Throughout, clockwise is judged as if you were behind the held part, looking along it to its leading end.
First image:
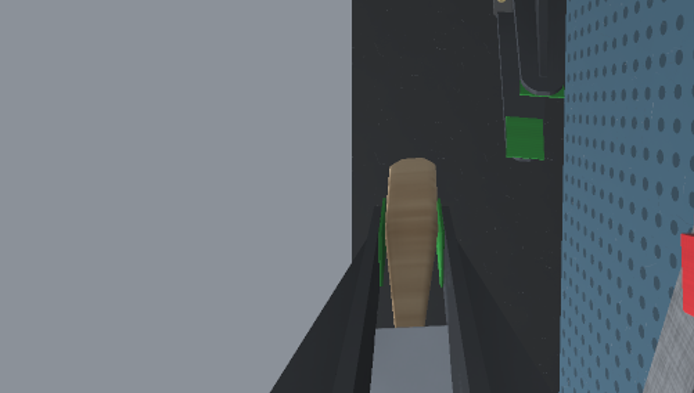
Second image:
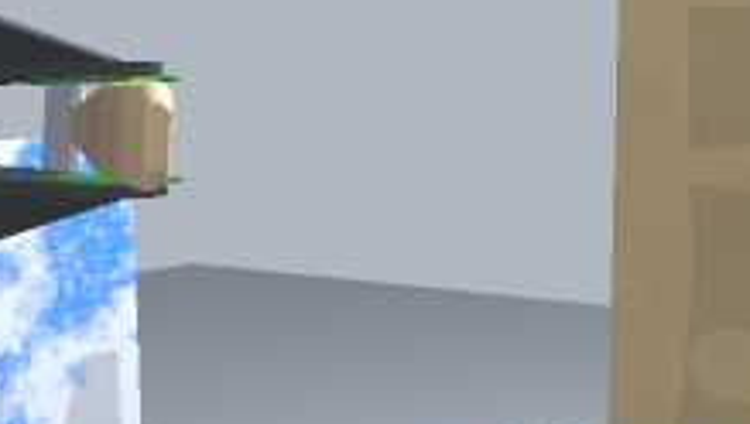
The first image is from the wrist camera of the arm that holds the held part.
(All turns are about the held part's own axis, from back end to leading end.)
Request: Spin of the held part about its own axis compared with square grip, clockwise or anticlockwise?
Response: anticlockwise
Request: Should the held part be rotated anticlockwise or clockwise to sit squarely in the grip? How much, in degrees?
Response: clockwise, 6 deg
